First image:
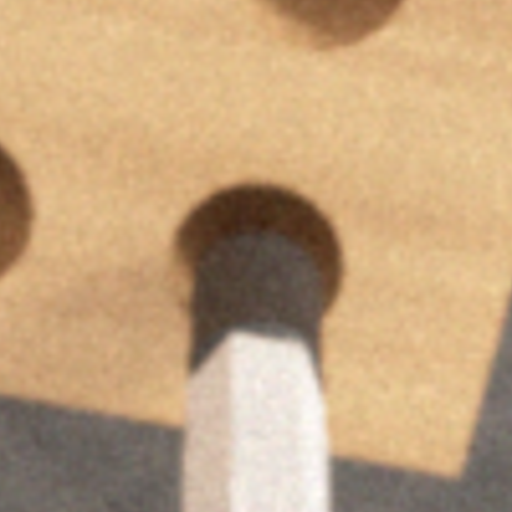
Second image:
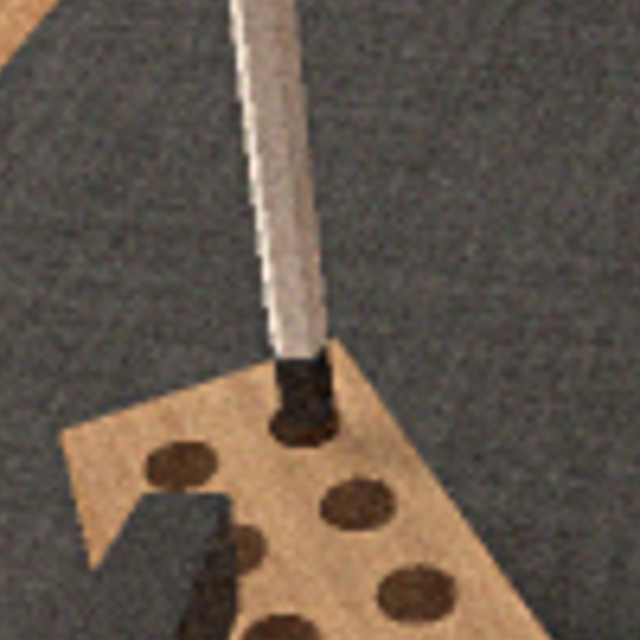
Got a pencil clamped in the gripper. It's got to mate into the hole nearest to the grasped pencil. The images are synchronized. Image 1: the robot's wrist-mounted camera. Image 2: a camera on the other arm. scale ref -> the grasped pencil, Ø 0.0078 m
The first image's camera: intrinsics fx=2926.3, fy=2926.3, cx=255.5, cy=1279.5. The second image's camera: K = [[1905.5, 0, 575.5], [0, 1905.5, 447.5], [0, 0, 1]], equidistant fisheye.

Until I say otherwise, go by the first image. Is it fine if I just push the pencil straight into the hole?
Yes. It's lined up and straight, so guide it straight in.
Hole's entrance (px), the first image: (255, 267)
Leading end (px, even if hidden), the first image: (255, 286)
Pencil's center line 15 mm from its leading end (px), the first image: (255, 415)
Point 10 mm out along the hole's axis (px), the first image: (255, 350)
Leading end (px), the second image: (308, 415)
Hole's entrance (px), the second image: (306, 423)
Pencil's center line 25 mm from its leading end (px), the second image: (291, 269)
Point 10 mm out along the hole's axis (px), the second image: (299, 367)
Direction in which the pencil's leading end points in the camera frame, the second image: [0.00, 0.75, 0.66]
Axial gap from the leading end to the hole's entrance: 1.3 mm
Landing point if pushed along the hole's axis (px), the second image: (309, 421)
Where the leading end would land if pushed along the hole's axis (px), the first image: (255, 276)
